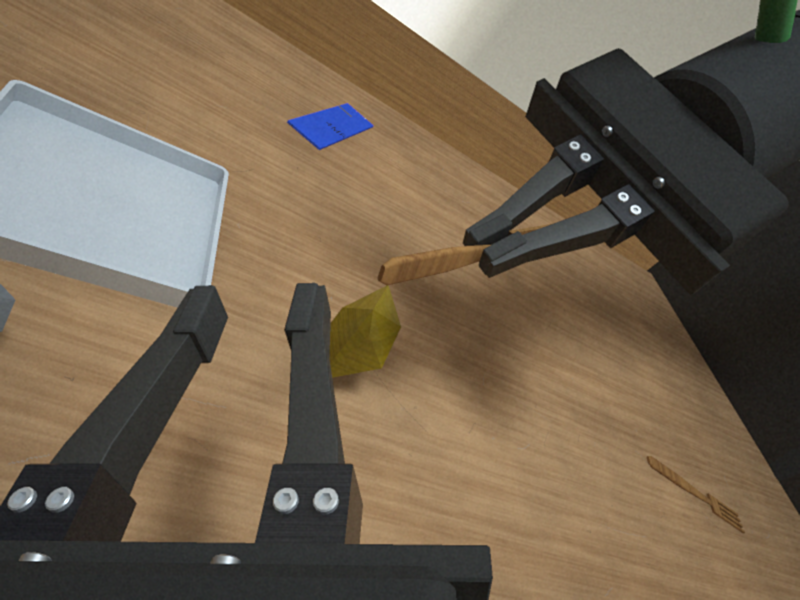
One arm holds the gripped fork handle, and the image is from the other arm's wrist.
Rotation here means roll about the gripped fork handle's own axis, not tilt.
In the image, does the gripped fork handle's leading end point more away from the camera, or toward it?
Toward
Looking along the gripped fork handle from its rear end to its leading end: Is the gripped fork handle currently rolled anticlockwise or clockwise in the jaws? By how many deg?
Clockwise, 16°
